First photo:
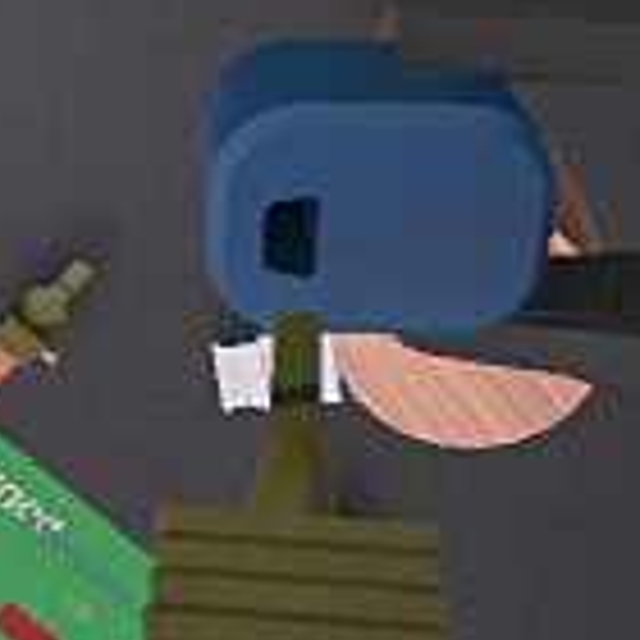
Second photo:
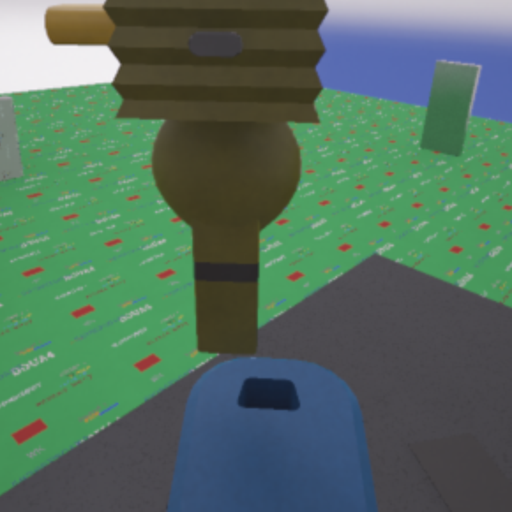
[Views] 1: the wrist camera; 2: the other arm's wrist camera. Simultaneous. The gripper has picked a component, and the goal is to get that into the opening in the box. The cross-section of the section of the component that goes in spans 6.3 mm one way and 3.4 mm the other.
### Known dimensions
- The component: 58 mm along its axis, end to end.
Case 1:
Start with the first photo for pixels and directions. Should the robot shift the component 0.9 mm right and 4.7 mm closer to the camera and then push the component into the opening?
No. Tilt the component's tail end 5 degrees right, pivoting on its tip. Then make that move, and slide it straight in.
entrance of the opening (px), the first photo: (290, 237)
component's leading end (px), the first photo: (295, 345)
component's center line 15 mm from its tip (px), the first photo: (293, 480)
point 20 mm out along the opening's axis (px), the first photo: (315, 386)
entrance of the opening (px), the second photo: (268, 393)
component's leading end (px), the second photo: (228, 343)
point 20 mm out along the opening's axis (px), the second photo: (279, 253)
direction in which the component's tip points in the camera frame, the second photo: [-0.01, 0.90, 0.44]
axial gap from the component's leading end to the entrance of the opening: 7.7 mm
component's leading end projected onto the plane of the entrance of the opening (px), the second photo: (227, 390)
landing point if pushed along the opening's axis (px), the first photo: (287, 291)
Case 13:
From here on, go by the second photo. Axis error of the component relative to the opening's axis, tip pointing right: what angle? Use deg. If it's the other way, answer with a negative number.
1
